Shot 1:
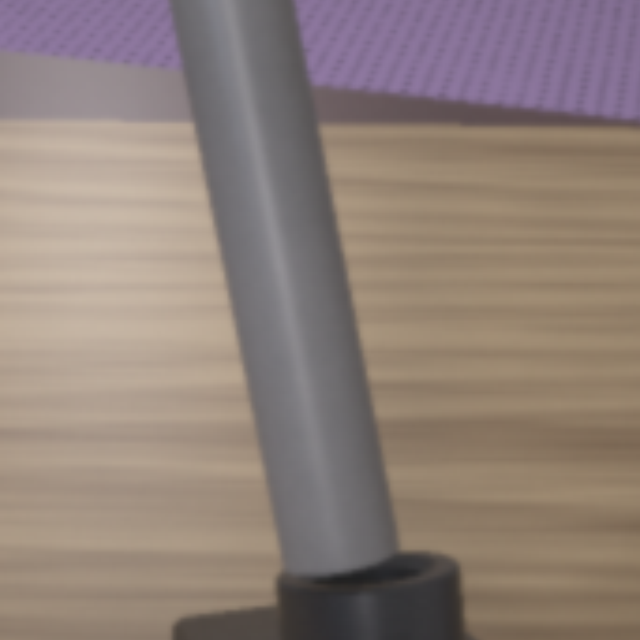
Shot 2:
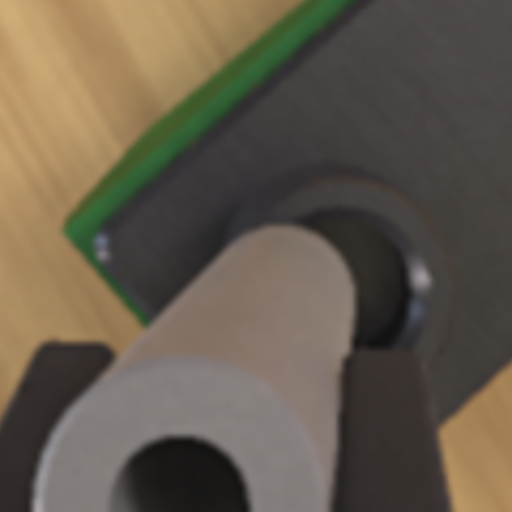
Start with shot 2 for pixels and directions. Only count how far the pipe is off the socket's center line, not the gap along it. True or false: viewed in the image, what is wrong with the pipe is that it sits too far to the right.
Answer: False

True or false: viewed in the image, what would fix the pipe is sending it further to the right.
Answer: True

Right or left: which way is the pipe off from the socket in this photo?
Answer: It's off to the left.

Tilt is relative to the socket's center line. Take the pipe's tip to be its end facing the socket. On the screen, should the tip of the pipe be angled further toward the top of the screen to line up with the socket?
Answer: Yes

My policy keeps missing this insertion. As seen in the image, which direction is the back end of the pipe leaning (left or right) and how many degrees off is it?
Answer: Left, 5 degrees

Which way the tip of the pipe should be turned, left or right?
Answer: It should be turned to the left.
